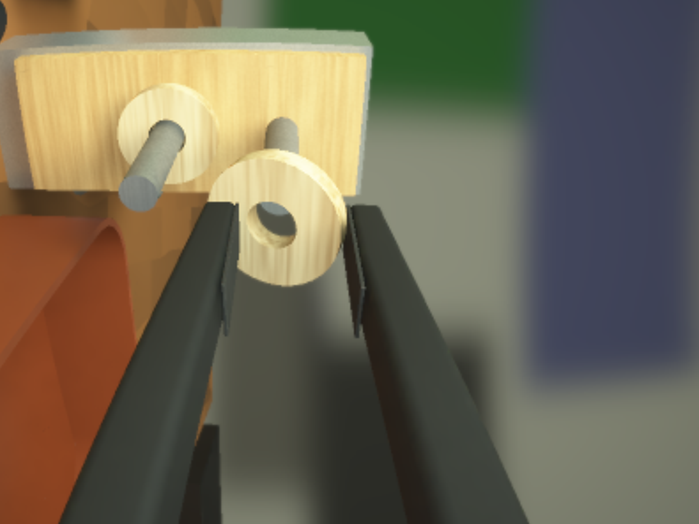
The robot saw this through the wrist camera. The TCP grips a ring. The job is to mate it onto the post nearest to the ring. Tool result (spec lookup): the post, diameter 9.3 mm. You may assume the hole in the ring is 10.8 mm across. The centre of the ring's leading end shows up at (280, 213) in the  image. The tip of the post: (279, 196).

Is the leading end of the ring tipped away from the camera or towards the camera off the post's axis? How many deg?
Away, 1 degree

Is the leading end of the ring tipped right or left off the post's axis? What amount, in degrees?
Right, 19 degrees

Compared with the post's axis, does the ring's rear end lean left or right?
Left
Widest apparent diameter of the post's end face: 42 px
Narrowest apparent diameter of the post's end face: 37 px
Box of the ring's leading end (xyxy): [218, 149, 347, 272]
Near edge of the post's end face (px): (280, 178)
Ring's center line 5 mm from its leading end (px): (272, 224)
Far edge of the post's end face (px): (278, 214)
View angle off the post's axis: 28 degrees
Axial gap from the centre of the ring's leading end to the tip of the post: 8 mm
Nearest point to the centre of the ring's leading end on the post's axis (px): (278, 214)
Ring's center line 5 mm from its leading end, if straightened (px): (280, 226)
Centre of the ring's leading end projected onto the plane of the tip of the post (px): (281, 195)
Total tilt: 19 degrees
